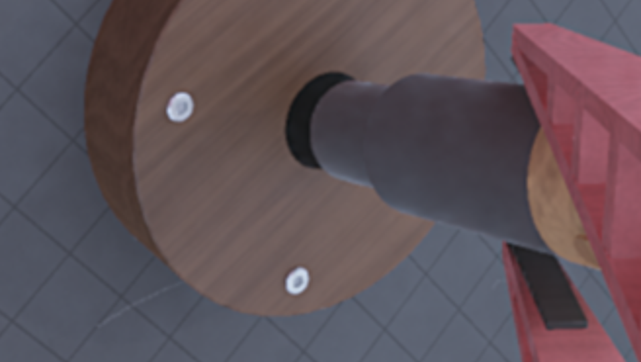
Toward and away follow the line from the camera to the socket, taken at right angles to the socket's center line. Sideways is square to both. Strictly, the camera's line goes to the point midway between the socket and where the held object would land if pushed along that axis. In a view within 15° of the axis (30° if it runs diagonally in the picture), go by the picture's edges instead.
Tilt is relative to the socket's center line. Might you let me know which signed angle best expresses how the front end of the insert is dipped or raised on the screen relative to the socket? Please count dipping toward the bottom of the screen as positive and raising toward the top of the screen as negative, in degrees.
+10°
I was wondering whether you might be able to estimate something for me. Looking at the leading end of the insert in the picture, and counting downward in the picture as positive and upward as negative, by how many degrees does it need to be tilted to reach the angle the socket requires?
-10°
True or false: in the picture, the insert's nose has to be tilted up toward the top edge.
True
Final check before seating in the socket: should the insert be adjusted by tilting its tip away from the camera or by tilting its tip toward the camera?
It should be adjusted by tilting its tip 5° toward the camera.
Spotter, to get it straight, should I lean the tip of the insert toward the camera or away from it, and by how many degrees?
Toward the camera, 5°
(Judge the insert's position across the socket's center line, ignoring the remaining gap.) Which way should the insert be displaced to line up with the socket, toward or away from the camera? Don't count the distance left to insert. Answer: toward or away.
toward
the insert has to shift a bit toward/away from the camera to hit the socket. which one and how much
toward, 2 mm
